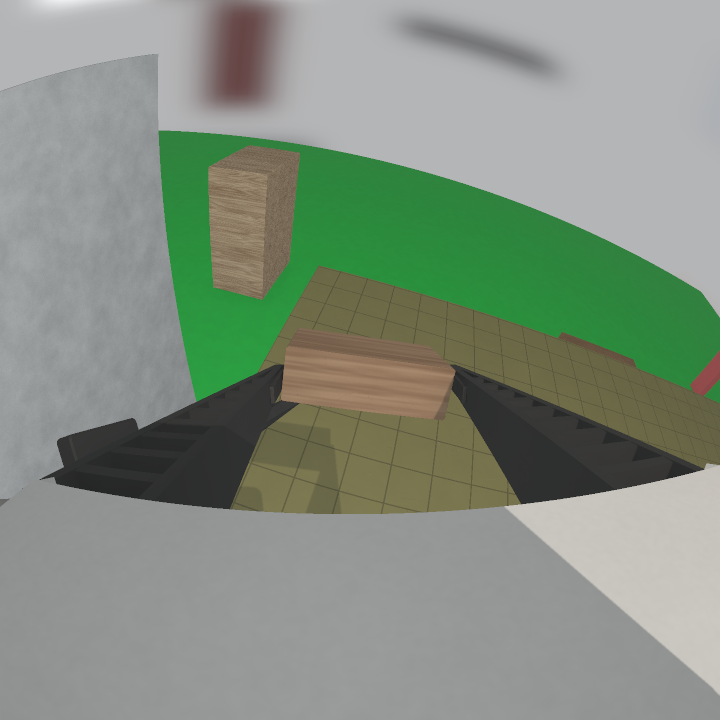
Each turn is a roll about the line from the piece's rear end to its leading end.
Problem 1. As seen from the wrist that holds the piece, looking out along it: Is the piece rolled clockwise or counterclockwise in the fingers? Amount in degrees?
8° clockwise

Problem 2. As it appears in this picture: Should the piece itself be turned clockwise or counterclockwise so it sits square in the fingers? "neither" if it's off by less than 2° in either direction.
counterclockwise

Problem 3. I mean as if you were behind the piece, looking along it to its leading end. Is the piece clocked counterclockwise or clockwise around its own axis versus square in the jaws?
clockwise

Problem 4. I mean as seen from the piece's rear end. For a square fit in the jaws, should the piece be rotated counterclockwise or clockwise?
counterclockwise
